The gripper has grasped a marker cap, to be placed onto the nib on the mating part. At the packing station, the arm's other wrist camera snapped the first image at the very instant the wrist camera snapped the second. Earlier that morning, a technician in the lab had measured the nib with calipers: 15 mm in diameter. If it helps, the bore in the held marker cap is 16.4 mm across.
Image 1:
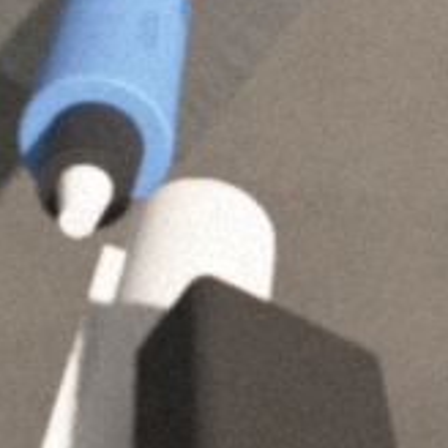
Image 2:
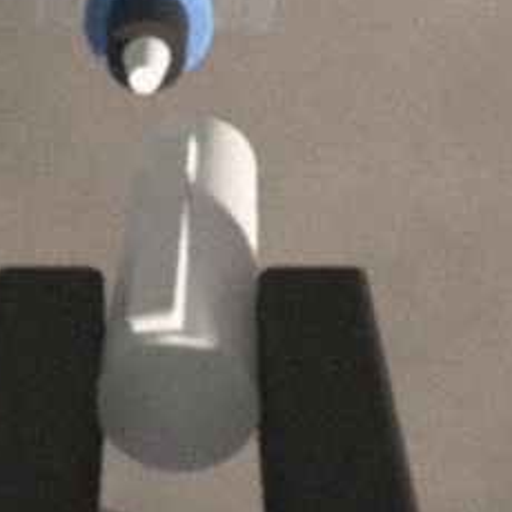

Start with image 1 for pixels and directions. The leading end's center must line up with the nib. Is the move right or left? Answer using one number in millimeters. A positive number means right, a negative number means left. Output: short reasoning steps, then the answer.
Leading end at (201, 240), nib at (77, 221)
Gap along the axis ≈ 2.6 mm
Pushed straight on, it lands at (201, 229)
Its miss has a component of 124.6 px right
Scale that way ≈ 7.53 px/mm
Offset = 124.6 / 7.53 = 16.5 mm
=> -16.5
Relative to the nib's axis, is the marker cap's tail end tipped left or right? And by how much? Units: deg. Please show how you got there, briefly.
Leading end at (201, 240)
10 mm back along its center line: (191, 287)
If it were straight, that would be at (197, 286)
The difference has a component of 5.7 px left
At about 8.07 px/mm, that's 5.7 / 8.07 = 0.7 mm
Its tail end leans asin(0.7 / 10) = 4° that way, so its leading end points right
=> Left, 4 deg
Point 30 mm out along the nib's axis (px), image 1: (44, 368)
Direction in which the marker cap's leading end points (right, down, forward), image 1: [0.14, -0.42, 0.90]
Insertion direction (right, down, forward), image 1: [0.06, -0.40, 0.91]
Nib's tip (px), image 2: (144, 80)
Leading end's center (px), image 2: (195, 167)
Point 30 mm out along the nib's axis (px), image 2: (138, 187)
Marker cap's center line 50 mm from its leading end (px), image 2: (178, 379)
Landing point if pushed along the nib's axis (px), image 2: (195, 158)
